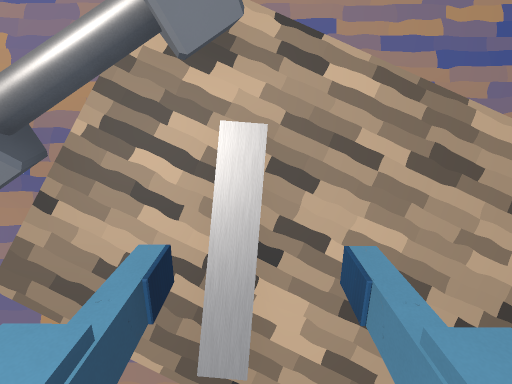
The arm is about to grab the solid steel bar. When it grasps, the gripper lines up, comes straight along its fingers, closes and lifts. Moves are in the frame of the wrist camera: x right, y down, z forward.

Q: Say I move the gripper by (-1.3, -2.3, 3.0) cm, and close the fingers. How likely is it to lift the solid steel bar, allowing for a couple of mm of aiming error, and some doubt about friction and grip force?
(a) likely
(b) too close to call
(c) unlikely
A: b
